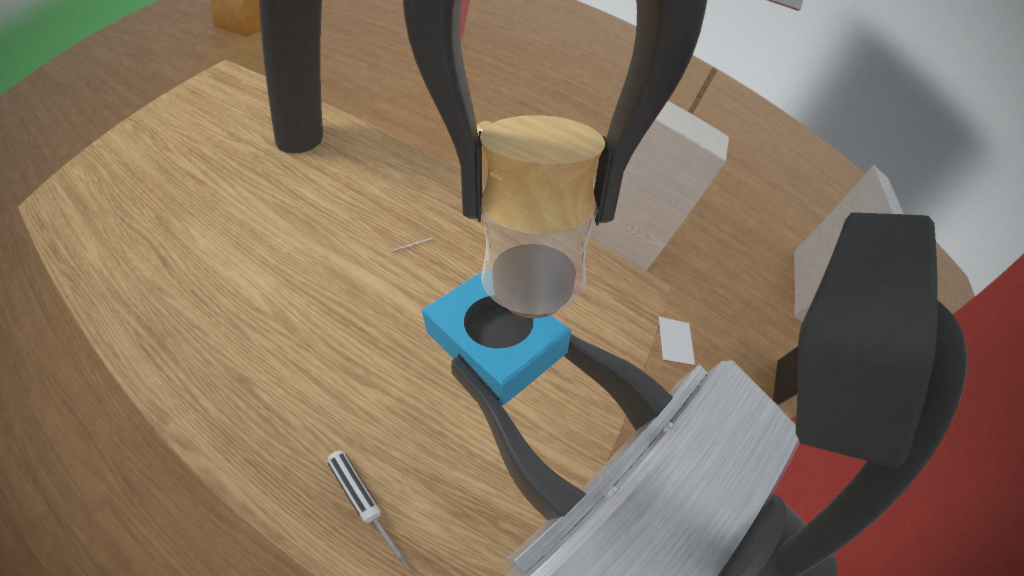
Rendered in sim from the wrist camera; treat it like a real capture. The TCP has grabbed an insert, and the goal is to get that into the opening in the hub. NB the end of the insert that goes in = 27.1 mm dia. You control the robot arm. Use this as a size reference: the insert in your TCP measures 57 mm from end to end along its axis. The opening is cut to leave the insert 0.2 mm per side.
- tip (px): [532, 294]
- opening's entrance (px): [498, 320]
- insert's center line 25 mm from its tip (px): [536, 235]
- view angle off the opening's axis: 40.0°
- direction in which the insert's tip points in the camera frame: [-0.02, 0.73, 0.68]
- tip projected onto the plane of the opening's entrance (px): [530, 335]

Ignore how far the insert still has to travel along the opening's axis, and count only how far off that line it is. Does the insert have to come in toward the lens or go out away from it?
out

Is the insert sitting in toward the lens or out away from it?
in

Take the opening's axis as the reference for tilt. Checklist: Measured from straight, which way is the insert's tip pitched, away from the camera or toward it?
The tip is pitched 2.6° toward the camera.

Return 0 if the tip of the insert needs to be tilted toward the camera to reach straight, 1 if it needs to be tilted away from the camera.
1

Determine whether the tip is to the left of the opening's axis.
no

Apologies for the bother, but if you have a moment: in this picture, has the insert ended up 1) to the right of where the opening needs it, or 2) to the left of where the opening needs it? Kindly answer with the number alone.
1
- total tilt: 2.7°
